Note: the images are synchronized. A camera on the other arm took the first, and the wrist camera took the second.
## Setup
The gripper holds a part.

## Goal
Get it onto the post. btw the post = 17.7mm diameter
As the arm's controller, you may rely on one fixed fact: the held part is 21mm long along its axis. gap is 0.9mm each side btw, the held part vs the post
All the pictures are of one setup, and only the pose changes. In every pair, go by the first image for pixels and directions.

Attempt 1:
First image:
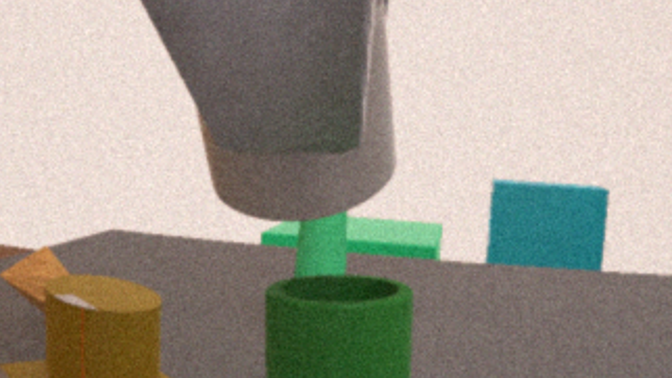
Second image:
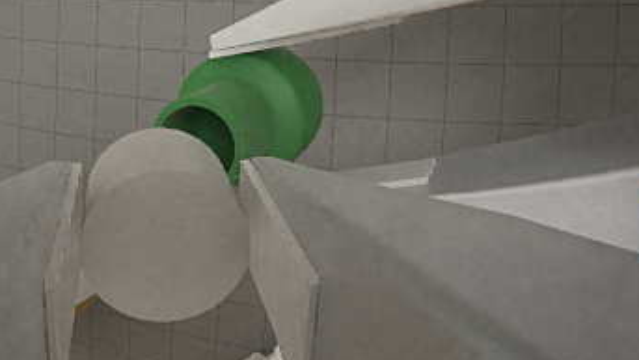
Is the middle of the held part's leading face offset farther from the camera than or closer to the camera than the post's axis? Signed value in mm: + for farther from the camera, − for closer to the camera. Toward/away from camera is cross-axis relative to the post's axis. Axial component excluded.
+0.9

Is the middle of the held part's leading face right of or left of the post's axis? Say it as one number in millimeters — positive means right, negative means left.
-4.3

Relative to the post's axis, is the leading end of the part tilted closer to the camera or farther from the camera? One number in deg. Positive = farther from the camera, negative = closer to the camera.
+29

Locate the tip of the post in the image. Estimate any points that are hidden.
[339, 288]

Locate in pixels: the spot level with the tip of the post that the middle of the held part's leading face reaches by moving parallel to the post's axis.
[303, 286]

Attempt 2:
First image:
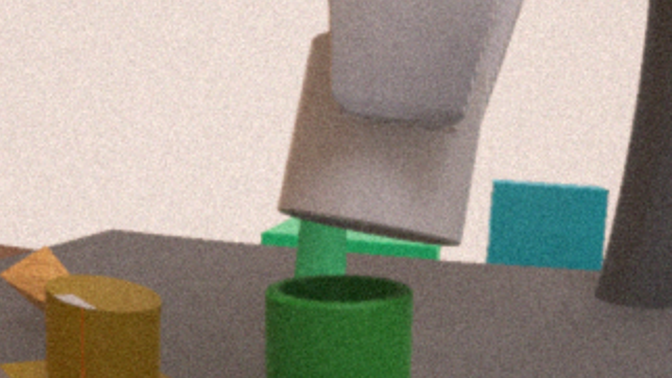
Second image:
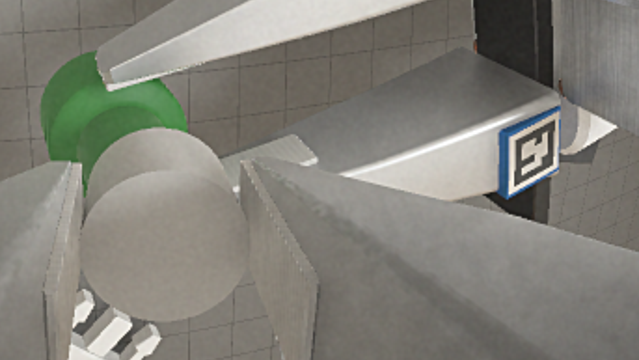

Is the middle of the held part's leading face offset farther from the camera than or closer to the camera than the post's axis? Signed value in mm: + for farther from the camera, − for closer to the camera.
-0.6

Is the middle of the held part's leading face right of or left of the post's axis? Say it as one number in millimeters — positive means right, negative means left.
+3.4

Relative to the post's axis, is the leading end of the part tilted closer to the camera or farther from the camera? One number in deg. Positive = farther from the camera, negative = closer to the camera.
-11

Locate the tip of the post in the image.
[339, 288]

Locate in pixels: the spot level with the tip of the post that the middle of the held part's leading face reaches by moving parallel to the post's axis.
[367, 289]

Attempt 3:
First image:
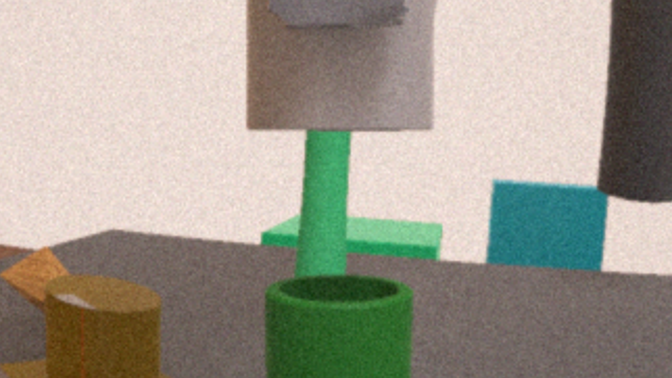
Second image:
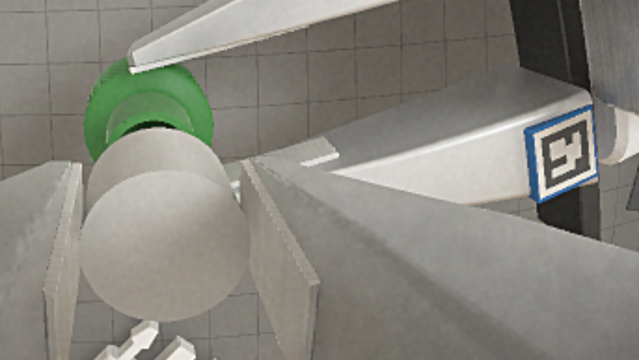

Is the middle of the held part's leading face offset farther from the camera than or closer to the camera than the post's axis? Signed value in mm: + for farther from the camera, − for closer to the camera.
0.0

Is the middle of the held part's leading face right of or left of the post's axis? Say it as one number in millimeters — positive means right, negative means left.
0.0

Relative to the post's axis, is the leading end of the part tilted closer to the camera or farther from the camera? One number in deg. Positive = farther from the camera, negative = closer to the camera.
0

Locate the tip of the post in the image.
[339, 288]

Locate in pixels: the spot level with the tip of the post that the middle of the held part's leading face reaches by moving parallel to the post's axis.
[339, 288]
